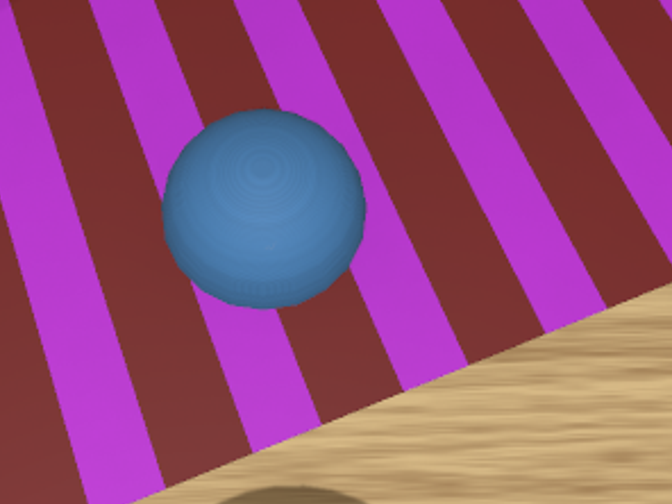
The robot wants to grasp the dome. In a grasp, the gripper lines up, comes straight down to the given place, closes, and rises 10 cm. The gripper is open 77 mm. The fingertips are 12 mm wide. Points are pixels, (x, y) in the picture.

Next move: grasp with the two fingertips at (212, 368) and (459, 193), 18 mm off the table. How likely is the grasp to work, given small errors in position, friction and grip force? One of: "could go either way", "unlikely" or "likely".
unlikely
